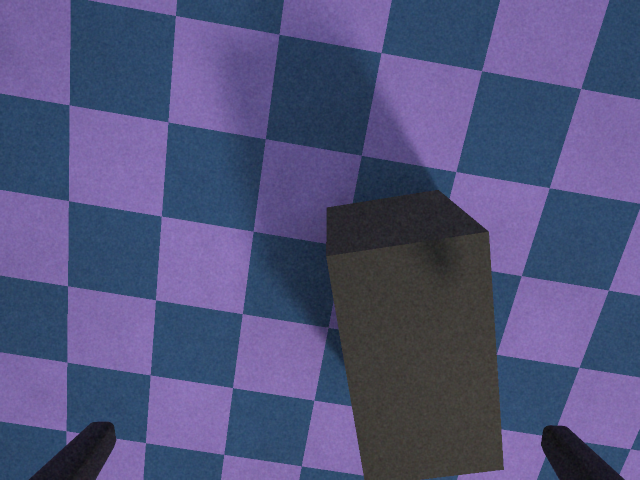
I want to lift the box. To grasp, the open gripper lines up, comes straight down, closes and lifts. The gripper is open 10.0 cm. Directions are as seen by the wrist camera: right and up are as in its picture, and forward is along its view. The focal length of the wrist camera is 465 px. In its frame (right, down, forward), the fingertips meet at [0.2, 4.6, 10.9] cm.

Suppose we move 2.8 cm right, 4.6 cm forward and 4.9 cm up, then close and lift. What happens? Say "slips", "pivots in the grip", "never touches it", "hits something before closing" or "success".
success
